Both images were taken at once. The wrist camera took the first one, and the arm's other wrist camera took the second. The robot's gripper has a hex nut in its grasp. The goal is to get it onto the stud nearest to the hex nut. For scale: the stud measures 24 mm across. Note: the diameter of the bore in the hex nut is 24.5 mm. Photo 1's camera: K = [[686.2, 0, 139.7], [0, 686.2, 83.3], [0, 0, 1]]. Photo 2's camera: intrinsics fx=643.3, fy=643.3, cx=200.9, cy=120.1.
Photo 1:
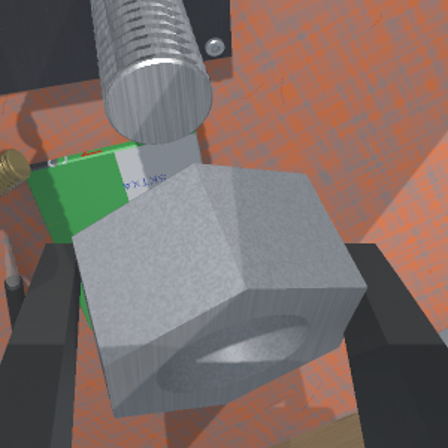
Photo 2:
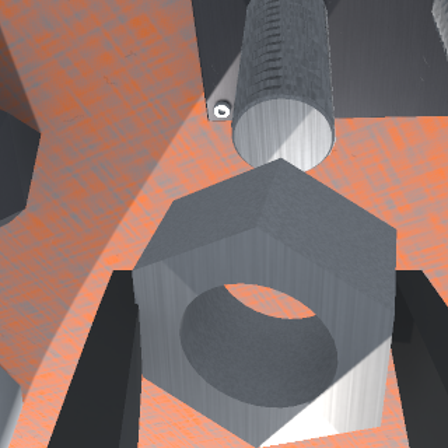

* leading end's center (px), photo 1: [190, 238]
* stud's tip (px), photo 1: [159, 105]
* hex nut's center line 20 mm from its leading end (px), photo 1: [233, 353]
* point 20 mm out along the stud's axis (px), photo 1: [174, 170]
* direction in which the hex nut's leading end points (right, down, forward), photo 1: [-0.28, -0.71, 0.65]
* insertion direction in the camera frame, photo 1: [-0.12, -0.59, 0.80]
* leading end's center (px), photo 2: [279, 265]
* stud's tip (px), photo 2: [282, 138]
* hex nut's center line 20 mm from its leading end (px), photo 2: [256, 346]
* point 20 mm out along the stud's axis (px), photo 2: [280, 201]
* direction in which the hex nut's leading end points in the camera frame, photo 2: [0.28, -0.43, 0.86]
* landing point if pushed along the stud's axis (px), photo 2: [282, 138]
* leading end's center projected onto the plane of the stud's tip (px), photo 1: [159, 105]
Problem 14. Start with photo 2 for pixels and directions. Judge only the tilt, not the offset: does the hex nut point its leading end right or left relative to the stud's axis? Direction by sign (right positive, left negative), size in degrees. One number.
+9
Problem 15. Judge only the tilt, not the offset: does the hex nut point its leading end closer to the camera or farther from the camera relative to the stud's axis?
farther
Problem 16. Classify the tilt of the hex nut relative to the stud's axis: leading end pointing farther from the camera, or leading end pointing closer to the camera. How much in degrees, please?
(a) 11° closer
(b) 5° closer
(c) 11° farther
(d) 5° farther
c
